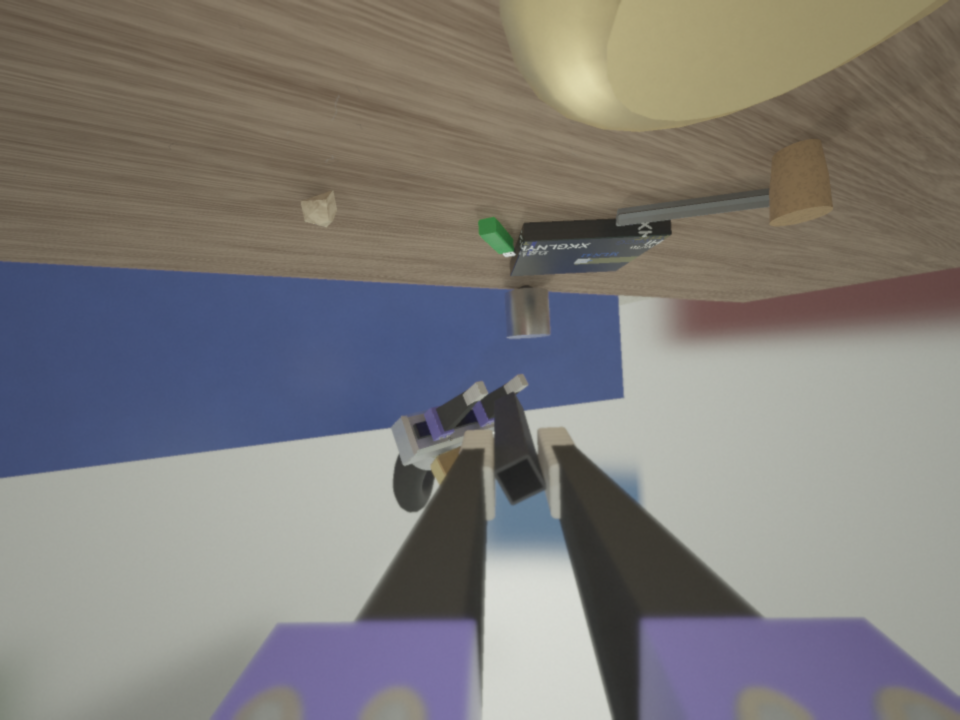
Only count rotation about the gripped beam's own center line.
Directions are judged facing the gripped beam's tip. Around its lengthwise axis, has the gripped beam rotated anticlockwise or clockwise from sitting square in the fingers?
Clockwise
